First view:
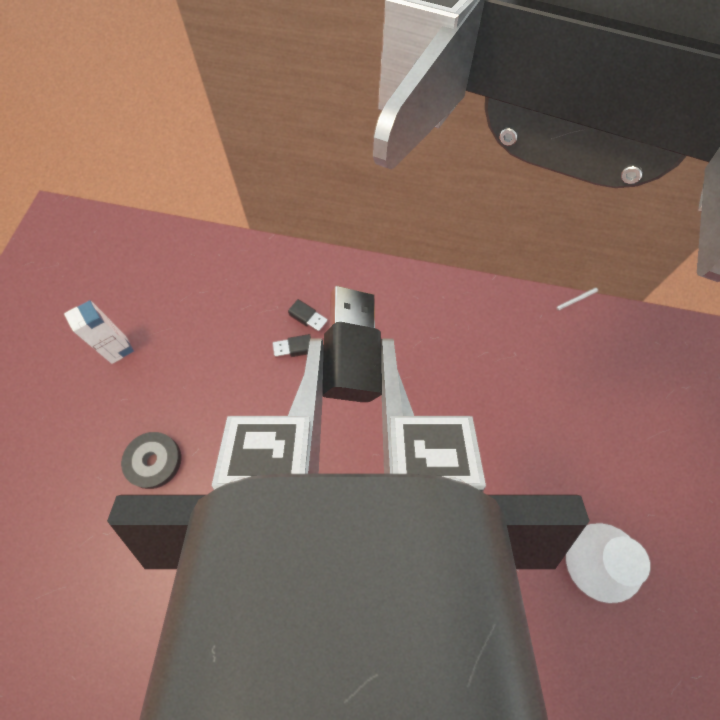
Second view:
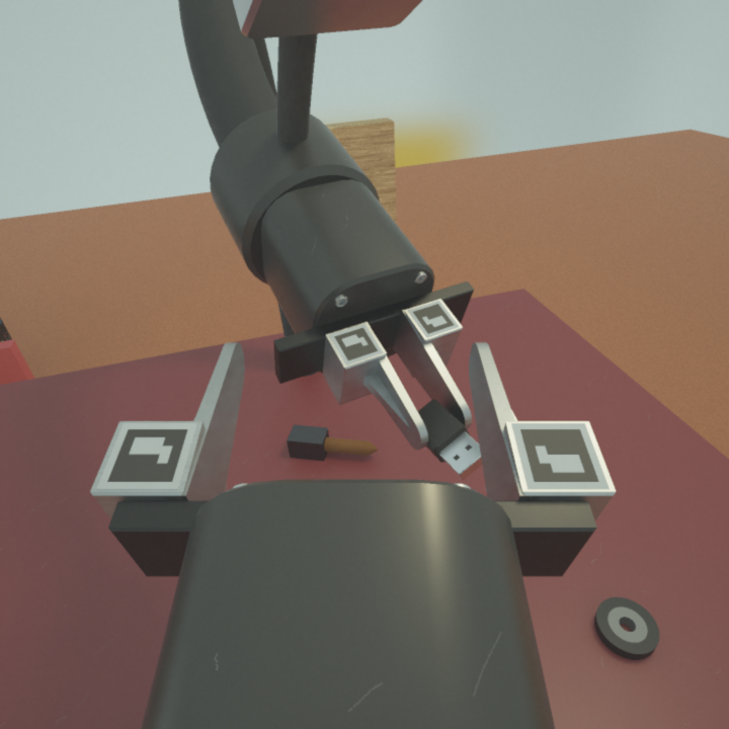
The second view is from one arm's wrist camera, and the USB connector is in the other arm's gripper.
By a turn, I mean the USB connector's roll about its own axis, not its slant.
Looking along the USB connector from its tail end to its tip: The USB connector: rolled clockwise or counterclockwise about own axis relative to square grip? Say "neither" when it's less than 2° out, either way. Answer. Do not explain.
clockwise
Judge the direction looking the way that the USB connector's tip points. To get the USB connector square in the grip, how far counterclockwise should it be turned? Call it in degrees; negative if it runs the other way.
25
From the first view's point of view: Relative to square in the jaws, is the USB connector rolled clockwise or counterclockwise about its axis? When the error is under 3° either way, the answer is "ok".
clockwise
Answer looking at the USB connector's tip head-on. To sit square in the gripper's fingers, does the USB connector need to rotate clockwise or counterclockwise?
clockwise
